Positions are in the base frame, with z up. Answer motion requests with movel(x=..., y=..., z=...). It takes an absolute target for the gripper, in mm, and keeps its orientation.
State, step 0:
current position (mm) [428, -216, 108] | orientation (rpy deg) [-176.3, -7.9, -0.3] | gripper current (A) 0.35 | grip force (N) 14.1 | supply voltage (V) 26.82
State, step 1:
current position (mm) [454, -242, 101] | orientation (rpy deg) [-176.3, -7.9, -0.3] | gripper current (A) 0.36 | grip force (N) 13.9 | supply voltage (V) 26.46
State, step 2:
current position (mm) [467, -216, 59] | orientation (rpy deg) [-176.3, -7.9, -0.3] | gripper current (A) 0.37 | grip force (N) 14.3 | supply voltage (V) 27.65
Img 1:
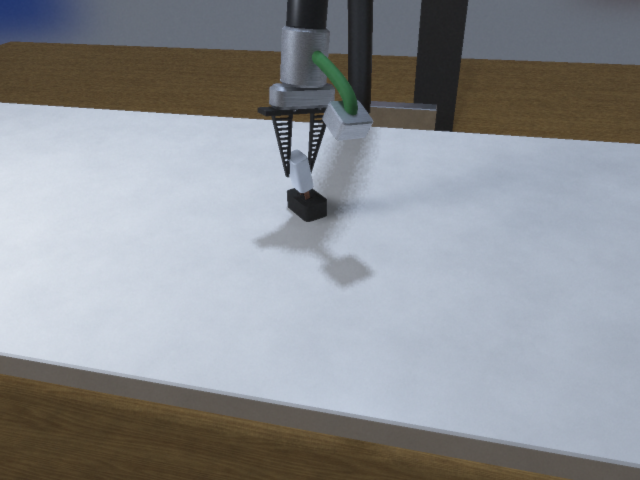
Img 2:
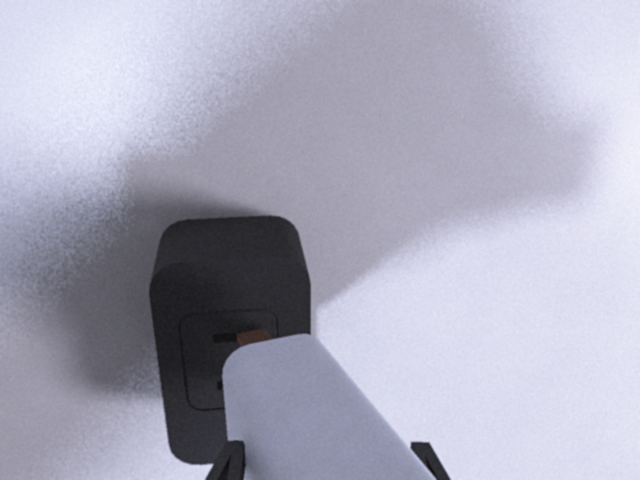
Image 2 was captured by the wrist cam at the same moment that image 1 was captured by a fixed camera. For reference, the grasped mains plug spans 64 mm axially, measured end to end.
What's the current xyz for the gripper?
[467, -216, 59]
